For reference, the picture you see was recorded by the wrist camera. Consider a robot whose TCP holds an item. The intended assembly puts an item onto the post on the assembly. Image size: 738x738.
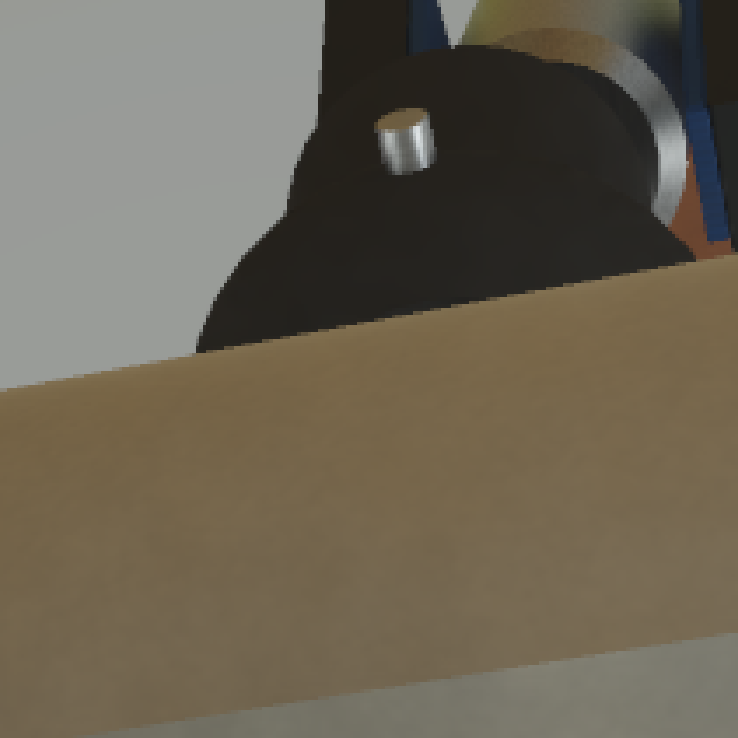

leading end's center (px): [467, 223]
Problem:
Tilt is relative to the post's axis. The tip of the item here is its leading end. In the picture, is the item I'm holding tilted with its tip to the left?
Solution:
Yes
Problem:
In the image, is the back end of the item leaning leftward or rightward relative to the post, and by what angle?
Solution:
Rightward, 7°
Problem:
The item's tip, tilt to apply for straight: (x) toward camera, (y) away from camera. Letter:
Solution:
y
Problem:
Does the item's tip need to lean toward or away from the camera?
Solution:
It needs to lean away from the camera.
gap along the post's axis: 12.3 mm
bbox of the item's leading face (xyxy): [287, 44, 649, 387]
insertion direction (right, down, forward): [0.16, -0.53, 0.83]
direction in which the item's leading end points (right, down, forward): [0.05, -0.61, 0.79]
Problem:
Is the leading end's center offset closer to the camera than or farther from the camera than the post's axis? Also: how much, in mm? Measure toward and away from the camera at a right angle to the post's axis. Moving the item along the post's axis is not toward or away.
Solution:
1.6 mm farther
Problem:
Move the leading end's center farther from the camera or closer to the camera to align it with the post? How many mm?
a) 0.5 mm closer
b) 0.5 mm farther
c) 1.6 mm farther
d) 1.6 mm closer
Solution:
d
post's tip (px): [549, 171]
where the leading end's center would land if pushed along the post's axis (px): [484, 173]
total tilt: 8°
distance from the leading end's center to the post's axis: 5.1 mm
